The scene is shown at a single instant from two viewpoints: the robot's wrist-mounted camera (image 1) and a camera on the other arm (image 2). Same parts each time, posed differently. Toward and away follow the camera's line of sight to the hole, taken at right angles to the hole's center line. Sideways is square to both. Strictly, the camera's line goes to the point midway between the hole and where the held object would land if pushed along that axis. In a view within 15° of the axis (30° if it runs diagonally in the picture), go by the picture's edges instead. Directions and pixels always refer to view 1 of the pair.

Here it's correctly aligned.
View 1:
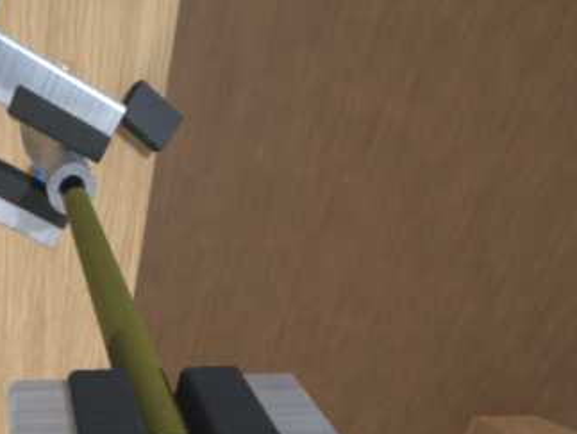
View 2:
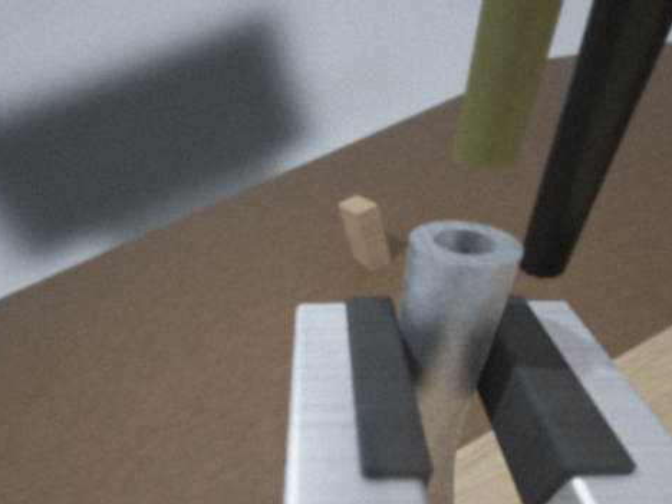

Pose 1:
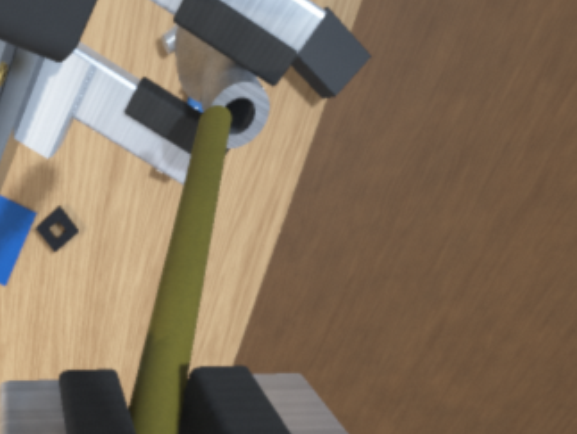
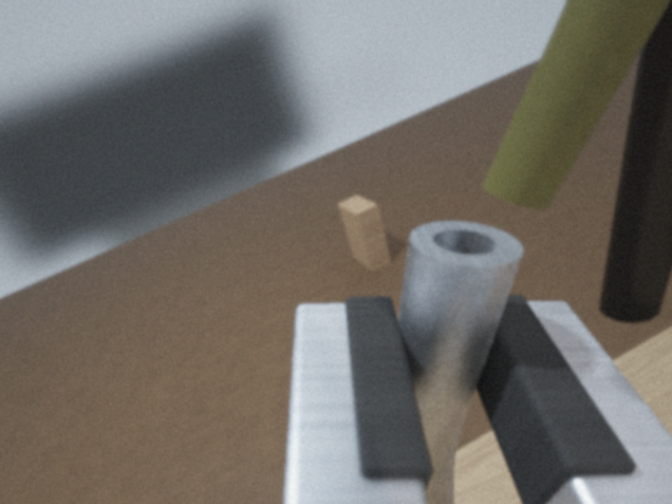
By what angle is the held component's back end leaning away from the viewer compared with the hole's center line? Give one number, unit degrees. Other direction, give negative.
4.2

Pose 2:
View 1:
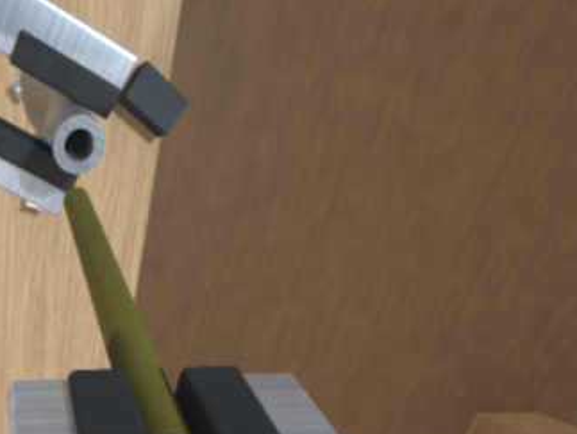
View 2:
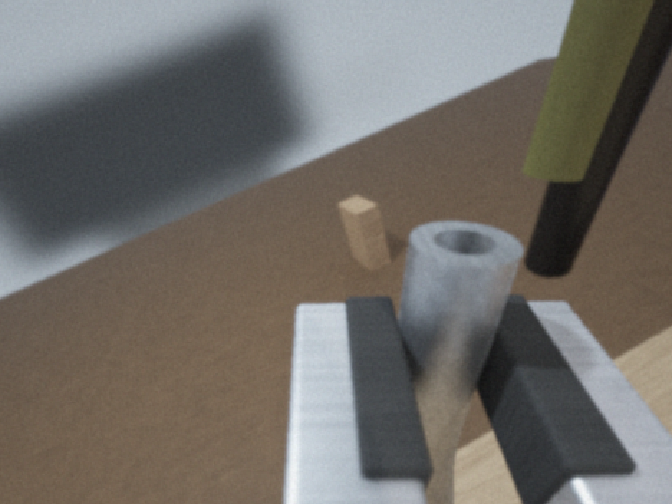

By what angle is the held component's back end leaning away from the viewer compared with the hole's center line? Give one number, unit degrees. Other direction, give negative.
0.0

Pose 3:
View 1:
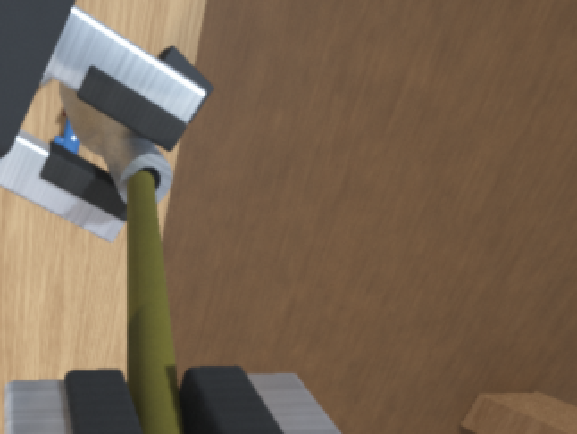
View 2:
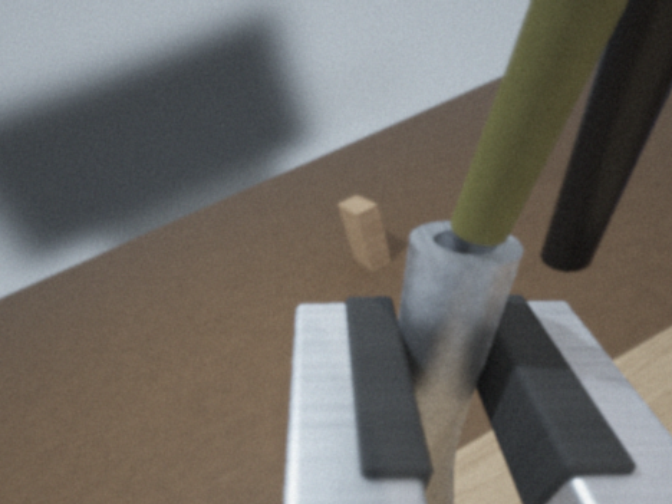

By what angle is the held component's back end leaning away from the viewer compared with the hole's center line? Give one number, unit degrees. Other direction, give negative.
-7.0

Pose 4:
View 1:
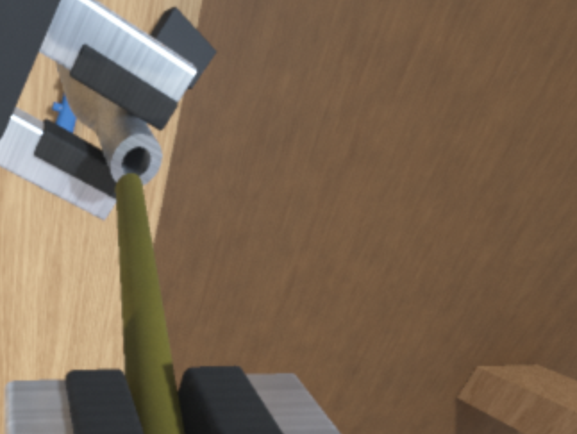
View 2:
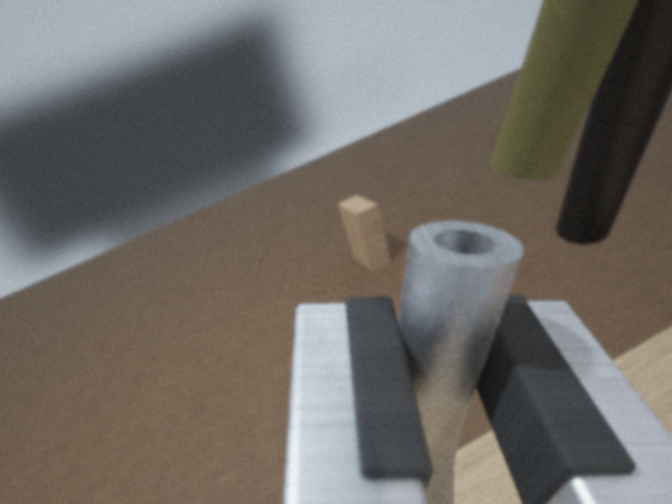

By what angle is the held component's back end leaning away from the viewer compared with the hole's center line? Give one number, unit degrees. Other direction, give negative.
-8.3

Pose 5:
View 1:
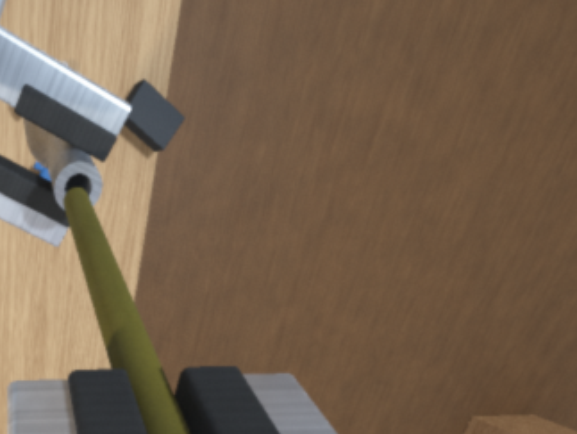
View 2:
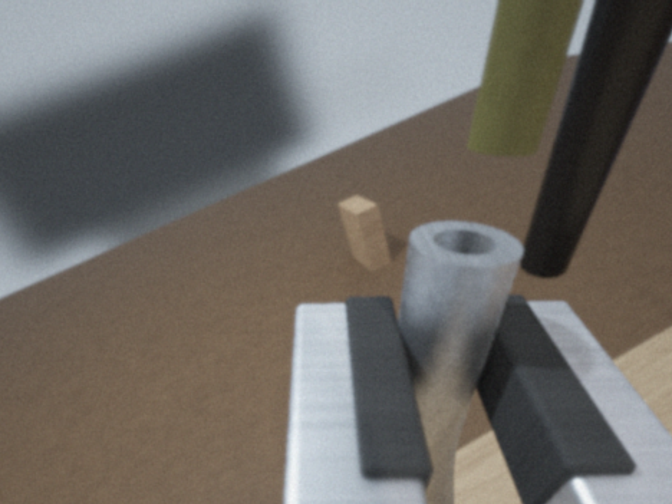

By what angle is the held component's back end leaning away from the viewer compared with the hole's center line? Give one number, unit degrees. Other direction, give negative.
0.0
